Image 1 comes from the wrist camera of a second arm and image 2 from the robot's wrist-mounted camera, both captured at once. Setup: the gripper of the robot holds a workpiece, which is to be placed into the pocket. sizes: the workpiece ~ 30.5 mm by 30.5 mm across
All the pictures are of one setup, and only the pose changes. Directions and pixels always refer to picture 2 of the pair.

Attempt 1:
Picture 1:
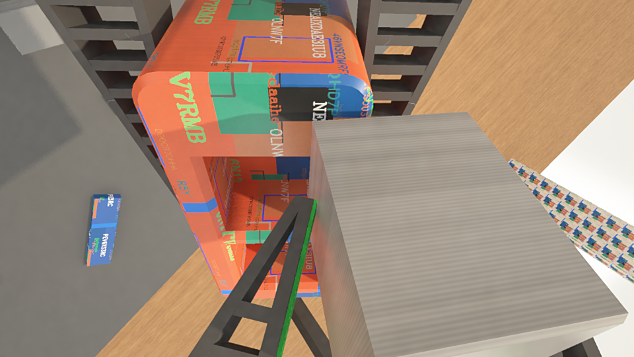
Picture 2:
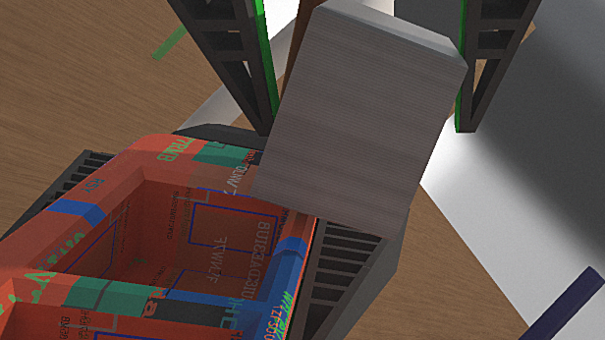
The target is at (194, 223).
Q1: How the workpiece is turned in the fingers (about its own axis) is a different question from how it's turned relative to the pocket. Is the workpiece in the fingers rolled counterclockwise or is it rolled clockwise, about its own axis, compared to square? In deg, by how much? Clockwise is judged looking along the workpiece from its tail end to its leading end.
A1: counterclockwise, 1.4°

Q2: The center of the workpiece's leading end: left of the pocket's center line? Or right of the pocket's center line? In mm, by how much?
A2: right, 25.7 mm

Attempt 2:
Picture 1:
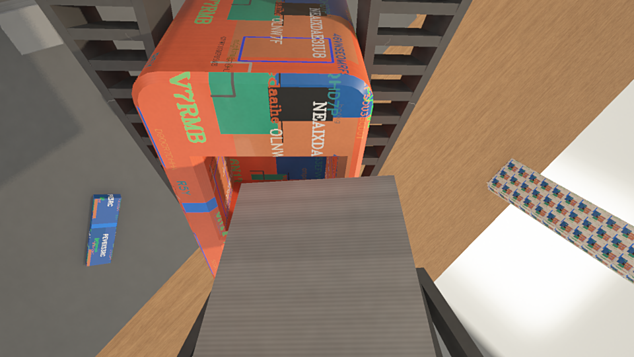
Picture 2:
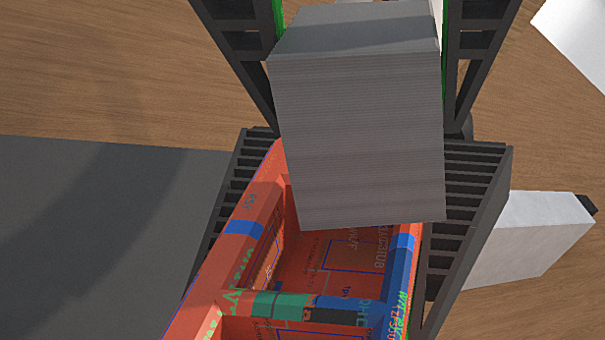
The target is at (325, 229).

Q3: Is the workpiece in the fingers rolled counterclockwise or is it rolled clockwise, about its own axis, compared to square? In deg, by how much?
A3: clockwise, 0.2°

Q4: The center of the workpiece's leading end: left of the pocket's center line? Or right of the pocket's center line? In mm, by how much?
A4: right, 13.2 mm
